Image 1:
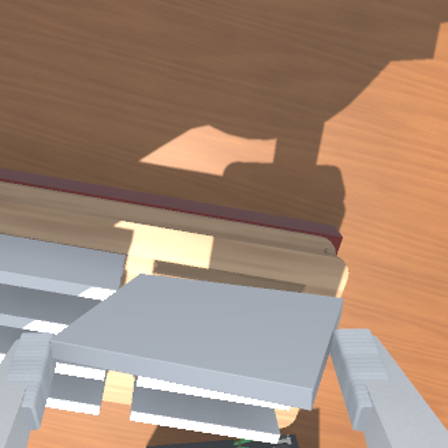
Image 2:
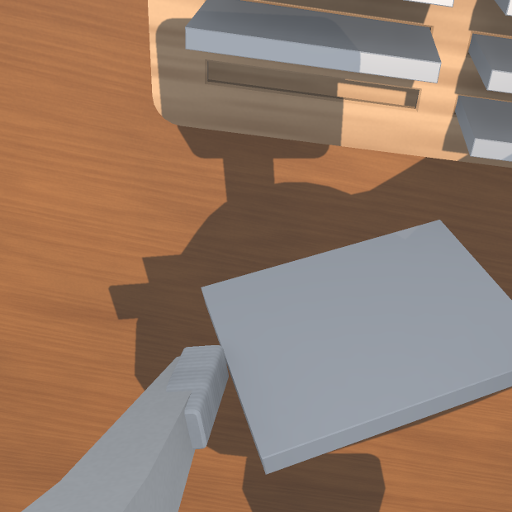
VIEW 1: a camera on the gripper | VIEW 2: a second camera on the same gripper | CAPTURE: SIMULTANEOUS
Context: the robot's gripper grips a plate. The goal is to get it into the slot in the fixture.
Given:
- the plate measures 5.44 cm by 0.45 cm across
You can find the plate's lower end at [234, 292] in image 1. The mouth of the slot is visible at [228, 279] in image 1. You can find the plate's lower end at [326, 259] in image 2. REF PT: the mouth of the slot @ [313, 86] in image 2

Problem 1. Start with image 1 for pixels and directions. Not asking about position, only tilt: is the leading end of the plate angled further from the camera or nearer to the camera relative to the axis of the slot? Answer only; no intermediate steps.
further
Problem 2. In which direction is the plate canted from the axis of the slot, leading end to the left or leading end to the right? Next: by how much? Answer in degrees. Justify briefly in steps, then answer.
Leading end at [234, 292]
30 mm back along its center line: [196, 338]
If it were straight, that would be at [246, 354]
The difference has a component of 46.6 px to the left
At about 4.64 px/mm, that's 46.6 / 4.64 = 10.0 mm
Its rear end leans asin(10.0 / 30) = 19° that way, so its leading end points to the right
=> 19° right
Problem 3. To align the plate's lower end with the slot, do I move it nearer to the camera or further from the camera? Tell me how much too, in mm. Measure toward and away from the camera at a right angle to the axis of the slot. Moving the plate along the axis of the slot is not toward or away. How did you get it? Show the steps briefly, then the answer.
Image 1: leading end at [234, 292], slot at [228, 279]
Image 2: leading end at [326, 259], slot at [313, 86]
Let g be the gap along the axis, d the offset away from image 1's camera, and s the offset to the right in image 1
s ≈ 1.0 mm
In image 1 it looks 3.6 mm out along the axis: 0.43 g + 0.9 d - 0.01 s = 3.6
In image 2 it looks 34.6 mm out along the axis: 0.31 g - 0.86 d + 0.41 s = 34.6
Solving: g = 52.2 mm, d = -20.9 mm
=> 20.9 mm further
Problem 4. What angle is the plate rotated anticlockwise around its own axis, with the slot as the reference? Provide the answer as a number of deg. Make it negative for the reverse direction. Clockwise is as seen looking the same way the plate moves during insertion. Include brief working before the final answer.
Across its leading end, its midline runs from [141, 280] to [342, 306]
Matched to the slot, that would run from [142, 261] to [337, 326]
So it's rolled about 12° anticlockwise
=> 12
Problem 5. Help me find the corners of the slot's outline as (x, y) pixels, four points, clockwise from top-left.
[155, 260], [304, 285], [300, 298], [152, 273]
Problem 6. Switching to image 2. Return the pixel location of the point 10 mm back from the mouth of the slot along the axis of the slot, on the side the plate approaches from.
[311, 99]
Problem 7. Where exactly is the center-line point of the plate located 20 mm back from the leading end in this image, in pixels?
[360, 316]
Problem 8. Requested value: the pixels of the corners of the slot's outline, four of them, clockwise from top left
[206, 61], [419, 90], [415, 109], [206, 82]
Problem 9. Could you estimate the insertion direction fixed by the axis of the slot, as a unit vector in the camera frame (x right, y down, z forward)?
[0.00, -0.60, 0.80]
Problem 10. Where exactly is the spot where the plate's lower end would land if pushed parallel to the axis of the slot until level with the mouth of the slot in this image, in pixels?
[332, 160]
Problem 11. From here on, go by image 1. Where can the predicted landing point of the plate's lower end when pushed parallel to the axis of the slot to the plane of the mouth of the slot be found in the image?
[221, 225]
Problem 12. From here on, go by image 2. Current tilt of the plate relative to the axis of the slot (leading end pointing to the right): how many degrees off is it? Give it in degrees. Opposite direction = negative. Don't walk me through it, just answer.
-22
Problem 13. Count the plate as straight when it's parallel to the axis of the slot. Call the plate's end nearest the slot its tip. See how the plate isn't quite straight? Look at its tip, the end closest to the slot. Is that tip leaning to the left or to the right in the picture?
Left
